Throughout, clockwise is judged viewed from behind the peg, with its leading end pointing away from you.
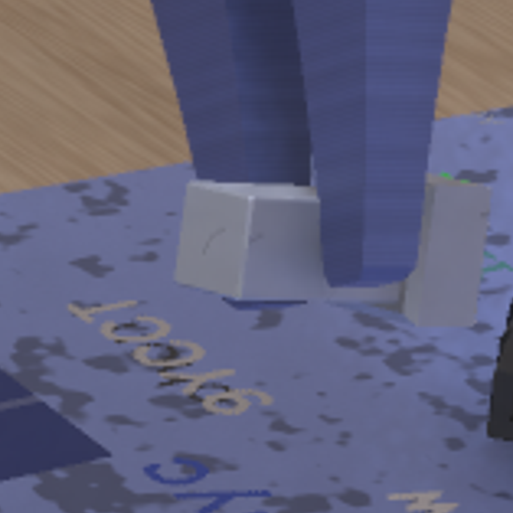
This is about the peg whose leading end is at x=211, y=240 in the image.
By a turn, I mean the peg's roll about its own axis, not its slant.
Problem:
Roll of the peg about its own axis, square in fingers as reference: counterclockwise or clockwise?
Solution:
Counterclockwise
